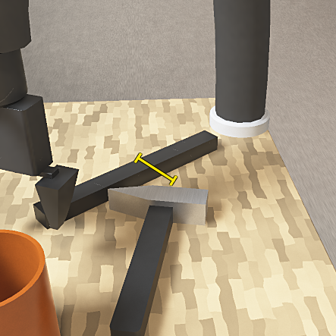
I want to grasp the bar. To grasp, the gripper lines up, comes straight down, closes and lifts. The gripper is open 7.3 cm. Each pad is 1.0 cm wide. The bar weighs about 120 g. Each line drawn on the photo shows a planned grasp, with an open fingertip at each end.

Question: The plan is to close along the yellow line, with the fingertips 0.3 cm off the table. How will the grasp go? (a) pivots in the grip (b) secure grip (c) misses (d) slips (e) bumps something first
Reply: b
